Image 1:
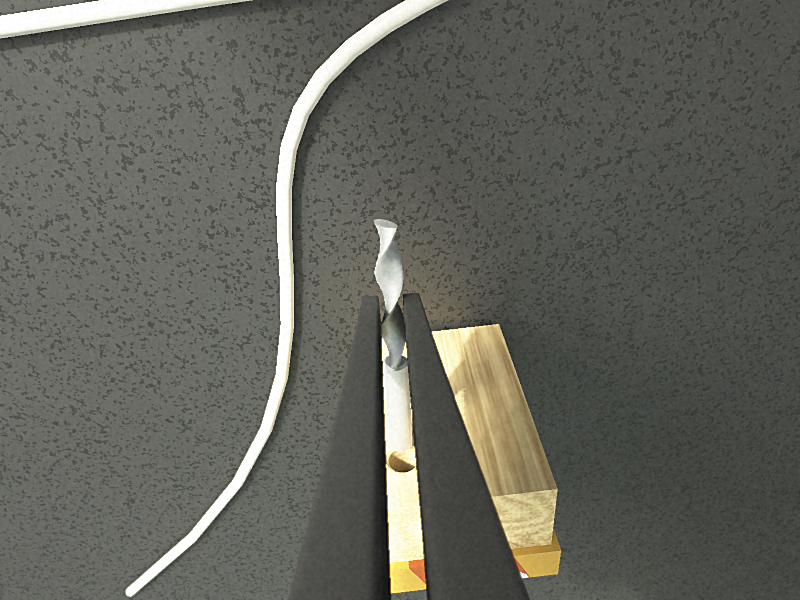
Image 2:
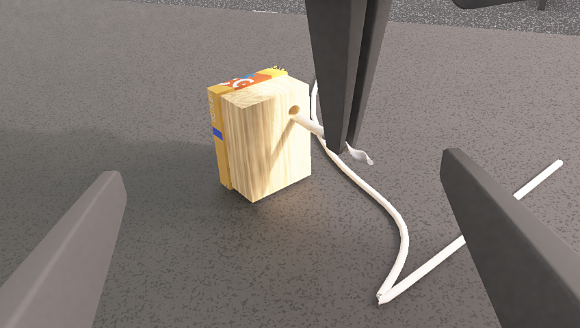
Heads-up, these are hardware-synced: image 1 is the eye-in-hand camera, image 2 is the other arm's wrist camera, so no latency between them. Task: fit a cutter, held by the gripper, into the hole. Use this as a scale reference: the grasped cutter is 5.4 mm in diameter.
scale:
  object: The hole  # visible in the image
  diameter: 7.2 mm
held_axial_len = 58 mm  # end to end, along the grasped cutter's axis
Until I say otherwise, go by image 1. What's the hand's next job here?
Swing the cutter's tail end 3° left, pivoting on its leading end. Move the cutter 2.4 mm towards the camera. Then slide it straight in.
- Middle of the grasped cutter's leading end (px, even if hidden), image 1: (401, 444)
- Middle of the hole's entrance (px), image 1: (403, 458)
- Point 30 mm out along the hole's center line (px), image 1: (389, 363)
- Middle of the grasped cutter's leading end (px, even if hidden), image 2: (297, 117)
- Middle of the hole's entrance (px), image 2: (294, 112)
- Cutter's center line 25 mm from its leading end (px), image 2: (325, 134)
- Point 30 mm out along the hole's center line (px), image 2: (331, 131)
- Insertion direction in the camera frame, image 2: [-0.62, -0.40, 0.68]
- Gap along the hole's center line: 2.2 mm
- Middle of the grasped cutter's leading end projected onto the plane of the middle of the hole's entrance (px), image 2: (294, 116)
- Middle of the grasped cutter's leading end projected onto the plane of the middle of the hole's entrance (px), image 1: (402, 450)
